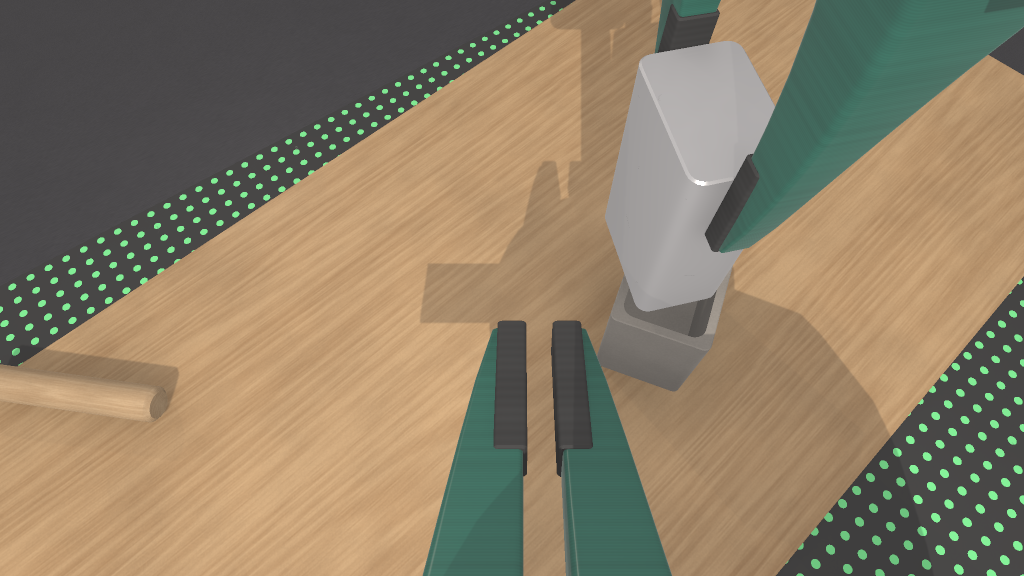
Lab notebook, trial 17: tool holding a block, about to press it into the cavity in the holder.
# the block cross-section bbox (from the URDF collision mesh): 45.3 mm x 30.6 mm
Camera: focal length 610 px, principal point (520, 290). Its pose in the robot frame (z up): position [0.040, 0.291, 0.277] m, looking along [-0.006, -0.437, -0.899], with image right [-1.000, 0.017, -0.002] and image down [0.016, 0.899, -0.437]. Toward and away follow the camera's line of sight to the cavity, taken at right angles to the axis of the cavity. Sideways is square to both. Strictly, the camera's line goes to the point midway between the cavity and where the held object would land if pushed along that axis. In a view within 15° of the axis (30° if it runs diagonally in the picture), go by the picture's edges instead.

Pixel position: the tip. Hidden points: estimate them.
(658, 252)
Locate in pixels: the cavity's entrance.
(677, 274)
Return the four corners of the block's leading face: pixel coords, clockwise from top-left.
(603, 211), (675, 197), (716, 295), (639, 312)
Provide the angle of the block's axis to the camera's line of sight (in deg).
32°
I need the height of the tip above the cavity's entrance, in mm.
7.2 mm
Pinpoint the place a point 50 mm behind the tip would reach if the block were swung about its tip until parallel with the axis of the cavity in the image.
(691, 170)
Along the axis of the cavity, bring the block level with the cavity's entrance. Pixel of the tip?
(654, 261)
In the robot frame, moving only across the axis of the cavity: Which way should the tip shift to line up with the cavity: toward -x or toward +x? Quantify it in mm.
-x, 8.1 mm
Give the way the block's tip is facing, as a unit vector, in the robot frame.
[0.00, 0.00, -1.00]
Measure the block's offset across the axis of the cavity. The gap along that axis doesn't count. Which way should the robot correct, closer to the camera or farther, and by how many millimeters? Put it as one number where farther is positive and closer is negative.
-1.6 mm
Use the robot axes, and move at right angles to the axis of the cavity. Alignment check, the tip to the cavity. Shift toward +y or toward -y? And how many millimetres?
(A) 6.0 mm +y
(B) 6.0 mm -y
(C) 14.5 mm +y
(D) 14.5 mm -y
A
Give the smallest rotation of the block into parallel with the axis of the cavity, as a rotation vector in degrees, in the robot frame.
[0, 0, 0]
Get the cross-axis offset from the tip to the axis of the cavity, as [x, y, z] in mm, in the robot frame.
[-8.1, 6.0, 0.0]
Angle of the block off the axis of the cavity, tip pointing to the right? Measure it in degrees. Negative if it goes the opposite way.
0
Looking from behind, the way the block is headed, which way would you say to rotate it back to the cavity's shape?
Clockwise.
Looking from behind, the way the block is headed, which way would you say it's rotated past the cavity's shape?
Counterclockwise.
